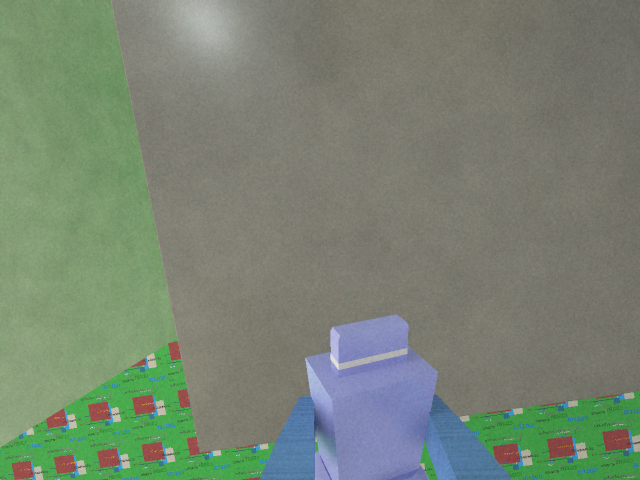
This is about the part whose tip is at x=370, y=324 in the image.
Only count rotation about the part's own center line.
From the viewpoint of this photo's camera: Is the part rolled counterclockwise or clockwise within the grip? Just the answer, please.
Counterclockwise

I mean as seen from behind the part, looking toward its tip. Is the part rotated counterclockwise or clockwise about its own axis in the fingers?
Clockwise
